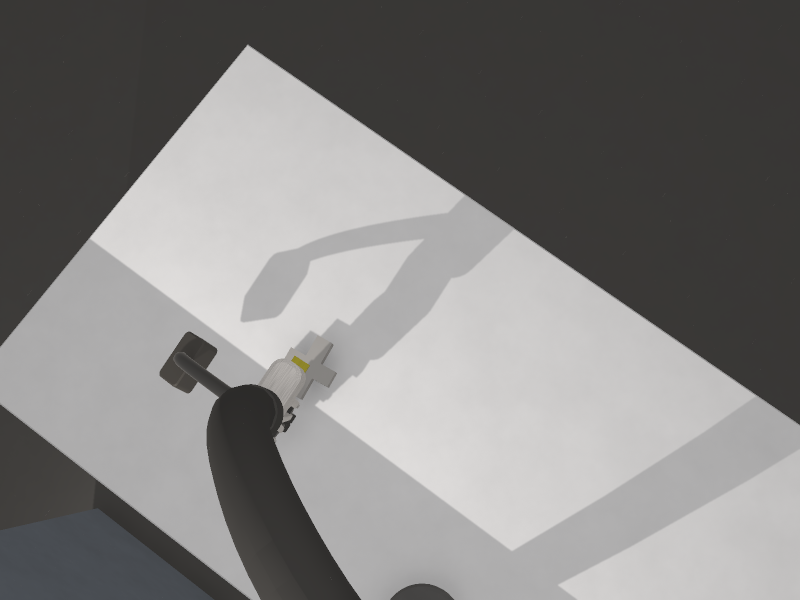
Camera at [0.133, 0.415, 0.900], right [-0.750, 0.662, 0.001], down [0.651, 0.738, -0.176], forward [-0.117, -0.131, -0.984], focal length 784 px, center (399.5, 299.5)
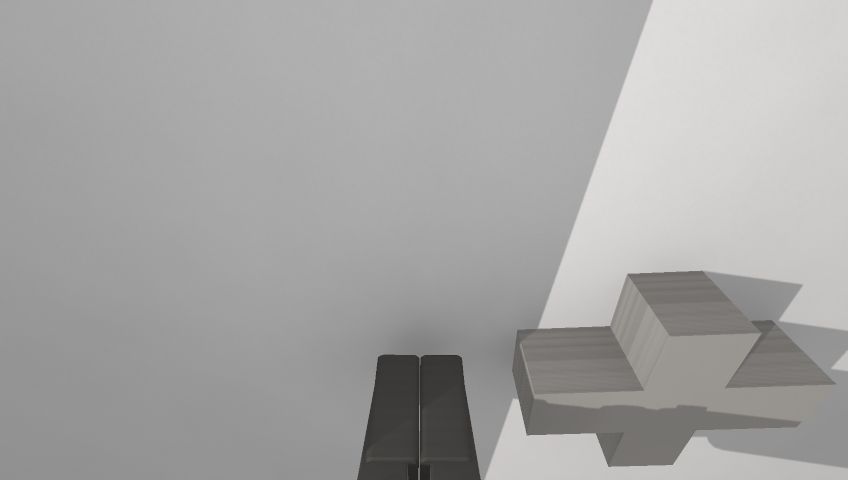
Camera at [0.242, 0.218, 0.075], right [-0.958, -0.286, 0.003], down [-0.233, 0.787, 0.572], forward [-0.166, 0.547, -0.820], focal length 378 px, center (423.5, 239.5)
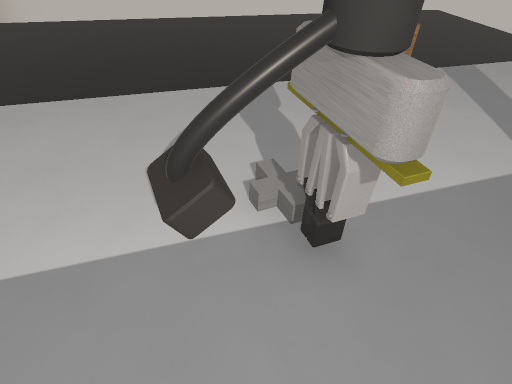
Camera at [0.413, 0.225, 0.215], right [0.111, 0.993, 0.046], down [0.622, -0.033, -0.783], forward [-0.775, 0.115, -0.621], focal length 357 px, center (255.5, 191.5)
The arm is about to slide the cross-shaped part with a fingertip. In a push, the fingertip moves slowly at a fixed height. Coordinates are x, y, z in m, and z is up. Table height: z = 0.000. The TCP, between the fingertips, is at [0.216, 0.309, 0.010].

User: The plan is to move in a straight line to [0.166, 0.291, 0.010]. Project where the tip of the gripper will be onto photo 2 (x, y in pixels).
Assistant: [608, 376]

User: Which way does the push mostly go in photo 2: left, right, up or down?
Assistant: right

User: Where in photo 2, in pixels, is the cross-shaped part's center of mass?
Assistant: [651, 376]

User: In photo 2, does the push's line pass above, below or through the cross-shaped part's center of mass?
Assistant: Through it

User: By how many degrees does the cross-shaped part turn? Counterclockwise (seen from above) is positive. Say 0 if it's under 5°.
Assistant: 0
